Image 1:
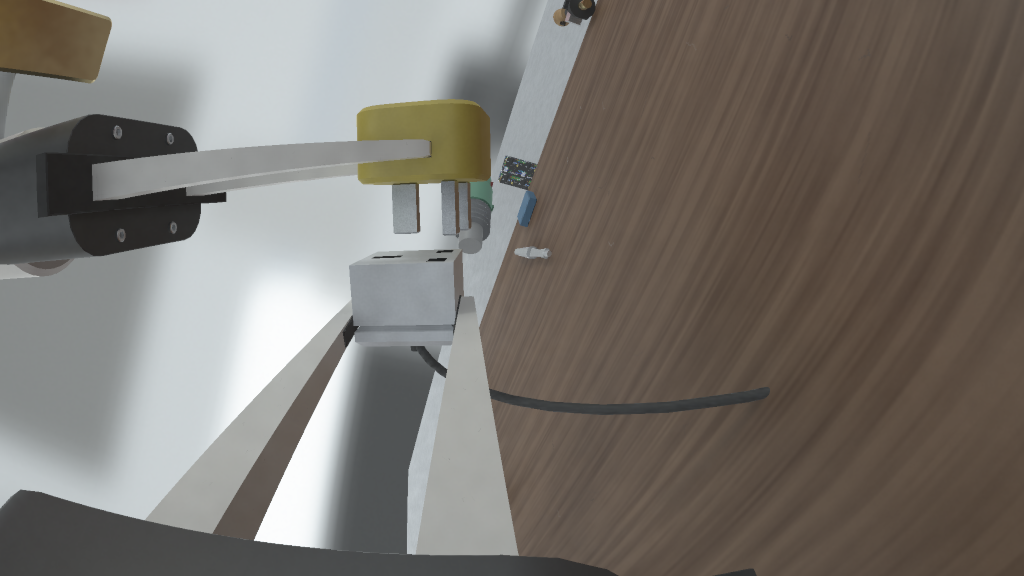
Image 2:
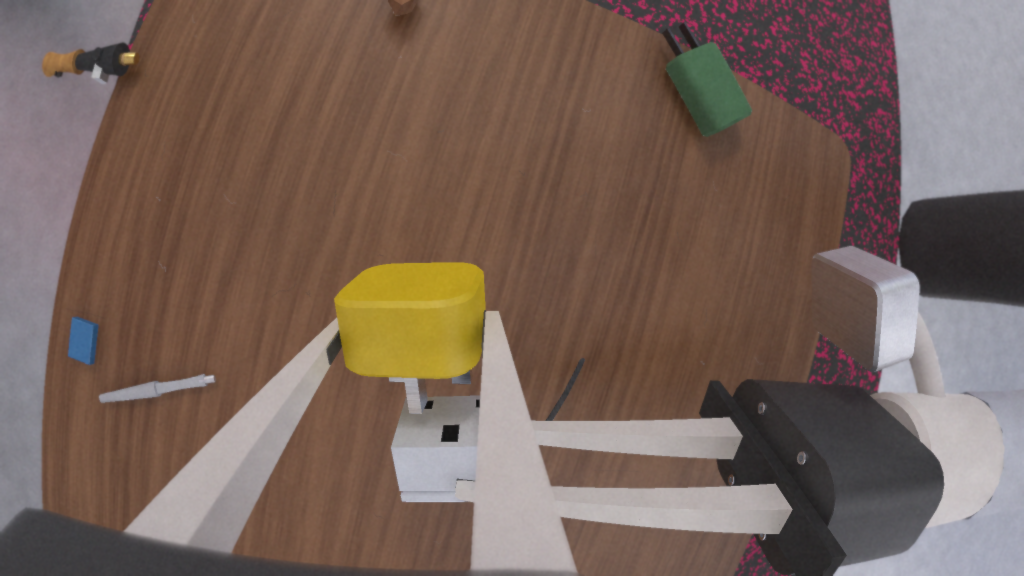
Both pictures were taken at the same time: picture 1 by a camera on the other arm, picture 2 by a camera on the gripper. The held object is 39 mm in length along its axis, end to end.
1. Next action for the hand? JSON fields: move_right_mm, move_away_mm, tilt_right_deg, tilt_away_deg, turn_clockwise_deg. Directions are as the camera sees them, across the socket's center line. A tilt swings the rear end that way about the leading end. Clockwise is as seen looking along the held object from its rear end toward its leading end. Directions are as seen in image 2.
{"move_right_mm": 8.0, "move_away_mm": -6.2, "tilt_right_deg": 0, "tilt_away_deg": 0, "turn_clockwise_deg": -6}
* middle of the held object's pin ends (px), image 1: (429, 232)
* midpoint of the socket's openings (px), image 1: (410, 256)
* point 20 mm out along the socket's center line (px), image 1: (408, 190)
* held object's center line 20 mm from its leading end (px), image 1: (427, 170)
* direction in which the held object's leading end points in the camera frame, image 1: [0.02, 0.98, 0.18]
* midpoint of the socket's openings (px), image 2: (452, 419)
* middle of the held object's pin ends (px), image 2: (424, 395)
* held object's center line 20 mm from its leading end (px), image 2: (417, 339)
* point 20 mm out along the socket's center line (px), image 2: (446, 364)
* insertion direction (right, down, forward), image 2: [0.03, 0.95, 0.32]
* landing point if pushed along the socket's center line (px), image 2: (426, 412)
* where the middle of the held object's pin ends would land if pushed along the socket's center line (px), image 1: (430, 252)
